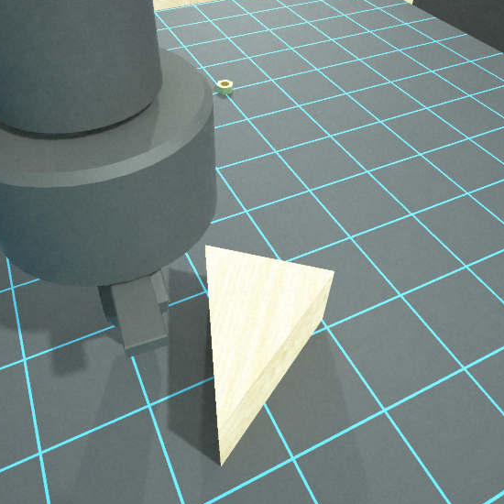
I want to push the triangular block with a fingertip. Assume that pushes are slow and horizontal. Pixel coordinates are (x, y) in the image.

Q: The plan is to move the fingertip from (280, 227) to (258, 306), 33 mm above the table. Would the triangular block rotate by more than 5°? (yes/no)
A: no
